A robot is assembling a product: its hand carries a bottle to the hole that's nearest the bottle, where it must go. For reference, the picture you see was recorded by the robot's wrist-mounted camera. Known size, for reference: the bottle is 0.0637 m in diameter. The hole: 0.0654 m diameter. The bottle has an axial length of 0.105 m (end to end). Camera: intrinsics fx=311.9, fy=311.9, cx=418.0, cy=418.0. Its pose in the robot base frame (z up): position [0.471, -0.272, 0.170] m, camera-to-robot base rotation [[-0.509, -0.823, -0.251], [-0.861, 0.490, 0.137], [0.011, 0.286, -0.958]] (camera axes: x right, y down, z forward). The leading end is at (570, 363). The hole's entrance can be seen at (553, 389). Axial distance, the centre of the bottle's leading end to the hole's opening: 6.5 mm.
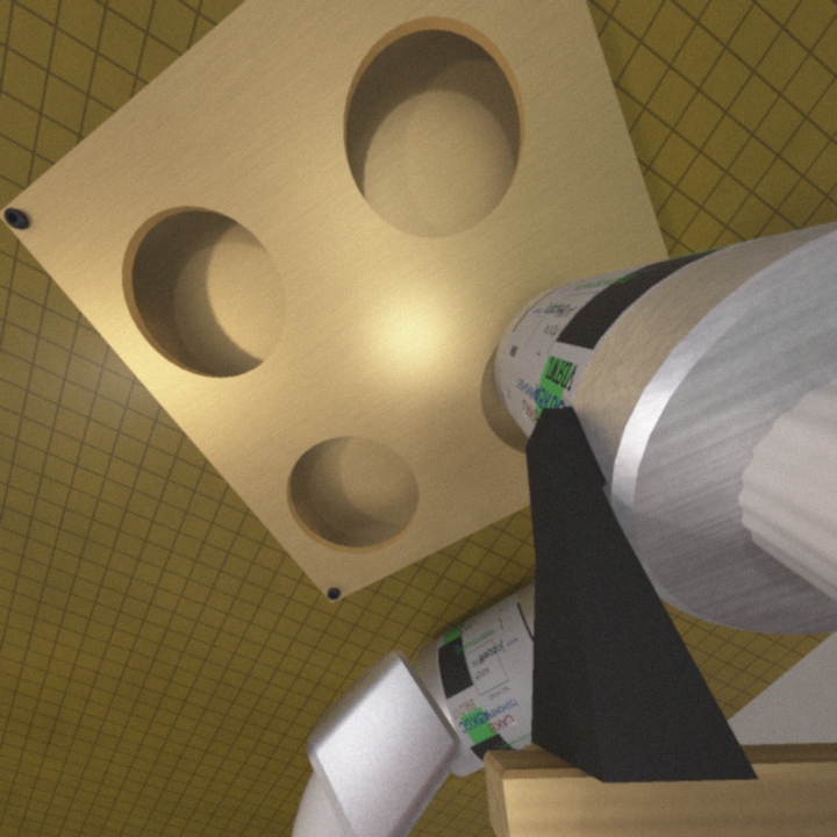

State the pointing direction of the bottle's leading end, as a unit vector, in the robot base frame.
[0.01, -0.06, -1.00]
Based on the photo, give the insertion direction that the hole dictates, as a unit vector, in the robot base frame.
[0.00, 0.00, -1.00]
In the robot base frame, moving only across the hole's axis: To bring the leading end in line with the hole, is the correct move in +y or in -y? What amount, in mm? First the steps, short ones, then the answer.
Move down in the image ≈ 12.2 mm, along [-0.65, 0.76, 0.00]
Move away from the camera ≈ 0.9 mm, along [-0.76, -0.65, 0.00]
y: 12.2 × 0.76 + 0.9 × -0.65 = 8.7 mm
Answer: 8.7 mm +y
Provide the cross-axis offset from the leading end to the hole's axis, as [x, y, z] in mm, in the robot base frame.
[-8.7, 8.7, 0.0]
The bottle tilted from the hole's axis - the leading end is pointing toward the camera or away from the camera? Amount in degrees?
2 degrees away
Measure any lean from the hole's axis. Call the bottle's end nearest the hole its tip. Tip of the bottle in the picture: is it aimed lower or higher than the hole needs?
higher
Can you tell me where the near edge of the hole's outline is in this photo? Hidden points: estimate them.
(485, 365)
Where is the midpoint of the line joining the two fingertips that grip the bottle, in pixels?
(720, 423)
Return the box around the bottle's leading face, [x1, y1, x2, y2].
[498, 287, 645, 430]
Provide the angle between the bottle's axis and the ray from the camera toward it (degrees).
25
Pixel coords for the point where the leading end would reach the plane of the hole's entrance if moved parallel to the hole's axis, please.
(563, 362)
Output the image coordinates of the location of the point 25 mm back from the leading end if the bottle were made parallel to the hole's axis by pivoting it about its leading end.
(606, 372)
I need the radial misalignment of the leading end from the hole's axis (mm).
12.3
